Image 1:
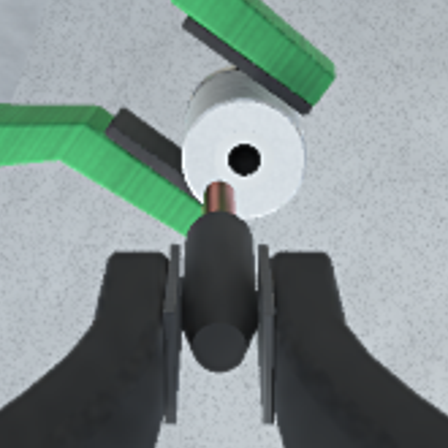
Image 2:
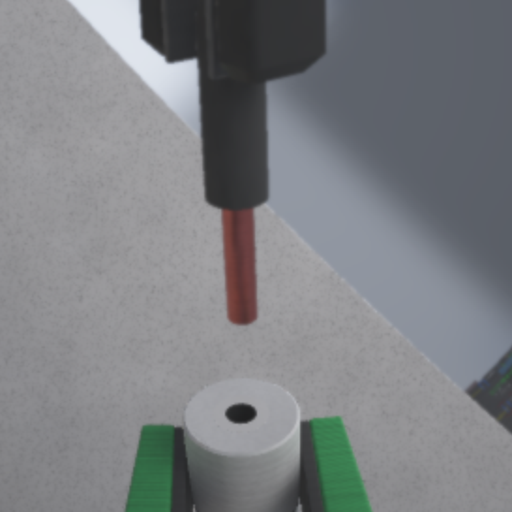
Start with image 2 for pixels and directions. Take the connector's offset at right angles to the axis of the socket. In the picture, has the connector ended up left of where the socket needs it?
No

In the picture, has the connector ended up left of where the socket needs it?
No

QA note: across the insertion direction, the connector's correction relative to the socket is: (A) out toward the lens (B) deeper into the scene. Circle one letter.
B

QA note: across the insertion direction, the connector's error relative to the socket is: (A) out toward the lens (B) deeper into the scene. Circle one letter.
A

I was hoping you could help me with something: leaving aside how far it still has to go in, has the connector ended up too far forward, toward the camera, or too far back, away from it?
forward
